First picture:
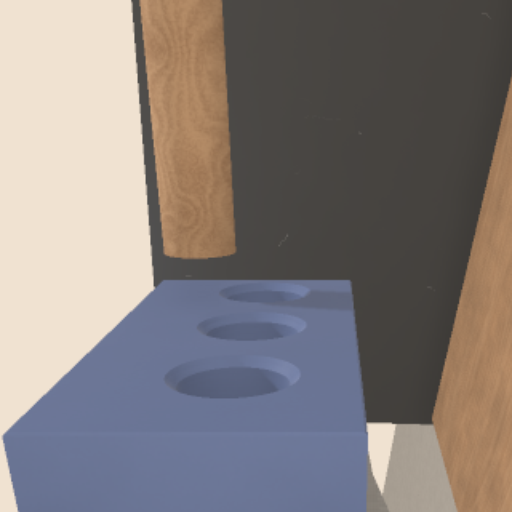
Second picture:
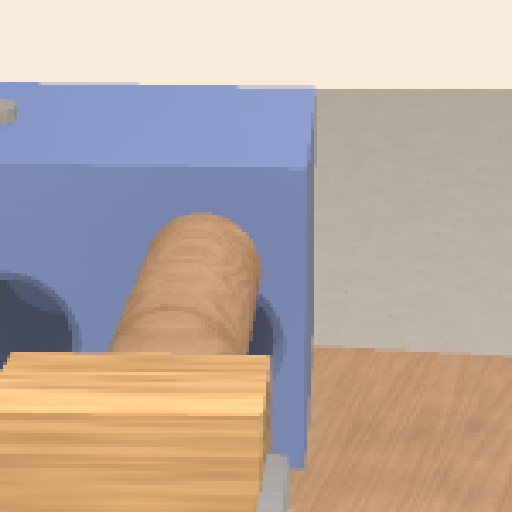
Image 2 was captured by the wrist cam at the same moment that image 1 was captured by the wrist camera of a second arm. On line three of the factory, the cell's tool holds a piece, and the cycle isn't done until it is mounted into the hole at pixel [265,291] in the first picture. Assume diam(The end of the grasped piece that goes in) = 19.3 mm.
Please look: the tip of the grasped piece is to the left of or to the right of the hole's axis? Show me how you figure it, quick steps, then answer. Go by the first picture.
Tip at (200, 252), hole at (265, 291)
Gap along the axis ≈ 10.9 mm
Pushed straight in, it lands at (203, 292)
Its miss has a component of 61.6 px left
Scale that way ≈ 3.59 px/mm
Offset = 61.6 / 3.59 = 17.2 mm
Final answer: Left
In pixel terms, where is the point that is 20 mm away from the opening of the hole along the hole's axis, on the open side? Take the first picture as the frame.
(262, 217)
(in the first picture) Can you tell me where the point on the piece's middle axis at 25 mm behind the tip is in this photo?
(192, 153)
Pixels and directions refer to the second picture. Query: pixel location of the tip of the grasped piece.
(203, 269)
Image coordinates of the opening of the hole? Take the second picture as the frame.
(212, 344)
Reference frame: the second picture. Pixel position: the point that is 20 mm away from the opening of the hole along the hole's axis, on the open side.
(202, 386)
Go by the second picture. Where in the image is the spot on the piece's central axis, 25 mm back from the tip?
(189, 319)
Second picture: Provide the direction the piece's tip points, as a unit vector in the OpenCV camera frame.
[0.01, -0.42, 0.91]
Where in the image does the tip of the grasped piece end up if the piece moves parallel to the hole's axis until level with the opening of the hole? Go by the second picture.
(208, 250)
